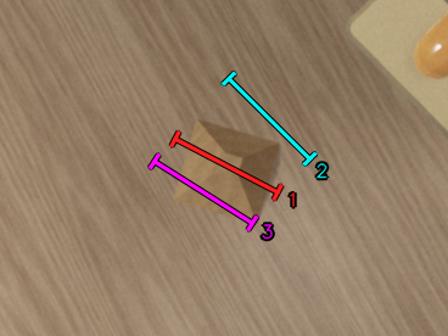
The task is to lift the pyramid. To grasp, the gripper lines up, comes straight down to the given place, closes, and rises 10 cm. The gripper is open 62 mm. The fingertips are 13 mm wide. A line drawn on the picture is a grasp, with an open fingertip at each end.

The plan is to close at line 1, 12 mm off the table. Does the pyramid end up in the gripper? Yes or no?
No
